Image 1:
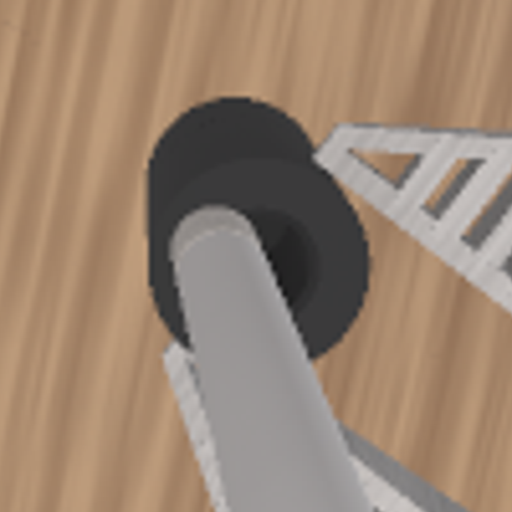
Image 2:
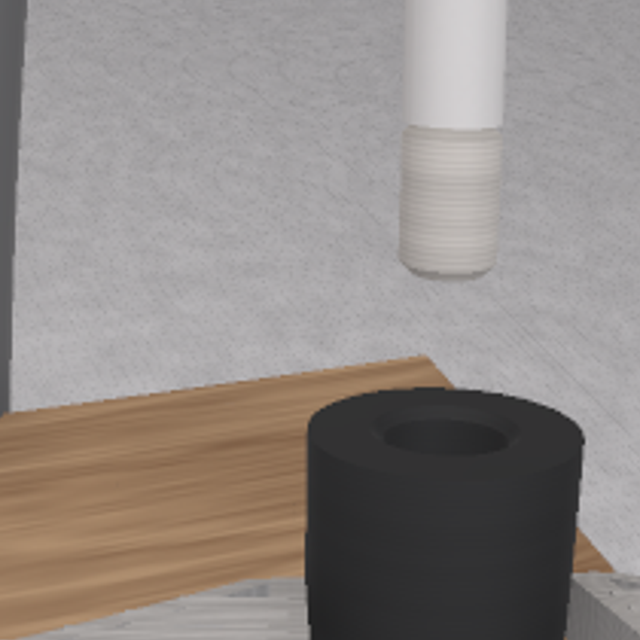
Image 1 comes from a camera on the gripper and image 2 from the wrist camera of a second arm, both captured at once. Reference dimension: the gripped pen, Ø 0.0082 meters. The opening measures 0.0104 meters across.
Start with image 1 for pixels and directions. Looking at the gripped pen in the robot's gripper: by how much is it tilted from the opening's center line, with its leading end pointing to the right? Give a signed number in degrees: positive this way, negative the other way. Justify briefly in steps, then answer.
Leading end at [214, 247]
50 mm back along its center line: [259, 390]
If it were straight, that would be at [240, 375]
The difference has a component of 20.0 px to the right
At about 14.0 px/mm, that's 20.0 / 14.0 = 1.4 mm
Its back end leans asin(1.4 / 50) = 2° that way, so its leading end points to the left
Answer: -2

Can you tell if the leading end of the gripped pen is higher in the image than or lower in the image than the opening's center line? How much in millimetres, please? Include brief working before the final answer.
Leading end at [214, 247], opening at [259, 268]
Gap along the axis ≈ 11.5 mm
Pushed straight in, it lands at [209, 226]
Its miss has a component of 41.7 px toward the top of the picture
Scale that way ≈ 9.82 px/mm
Offset = 41.7 / 9.82 = 4.2 mm
Answer: 4.2 mm higher

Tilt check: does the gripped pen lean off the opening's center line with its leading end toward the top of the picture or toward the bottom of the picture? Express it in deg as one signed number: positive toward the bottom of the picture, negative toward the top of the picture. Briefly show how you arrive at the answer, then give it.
Leading end at [214, 247]
50 mm back along its center line: [259, 390]
If it were straight, that would be at [240, 375]
The difference has a component of 15.2 px toward the bottom of the picture
At about 13.57 px/mm, that's 15.2 / 13.57 = 1.1 mm
Its back end leans asin(1.1 / 50) = 1° that way, so its leading end points toward the top of the picture
Answer: -1

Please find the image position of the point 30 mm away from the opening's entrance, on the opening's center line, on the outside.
[280, 334]

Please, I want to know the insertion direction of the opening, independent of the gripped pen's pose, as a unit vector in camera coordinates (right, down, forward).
[0.01, -0.14, 0.99]

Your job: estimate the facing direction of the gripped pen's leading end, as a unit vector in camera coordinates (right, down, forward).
[-0.02, -0.16, 0.99]

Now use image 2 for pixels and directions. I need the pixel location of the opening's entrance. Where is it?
[446, 429]

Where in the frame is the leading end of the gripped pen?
[447, 272]

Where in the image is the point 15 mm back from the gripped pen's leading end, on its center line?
[453, 92]

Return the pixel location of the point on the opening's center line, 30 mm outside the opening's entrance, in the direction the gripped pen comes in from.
[459, 51]

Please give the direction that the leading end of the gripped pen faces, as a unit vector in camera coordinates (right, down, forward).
[-0.01, 0.96, 0.27]

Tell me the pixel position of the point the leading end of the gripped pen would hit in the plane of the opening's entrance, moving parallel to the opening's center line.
[441, 403]
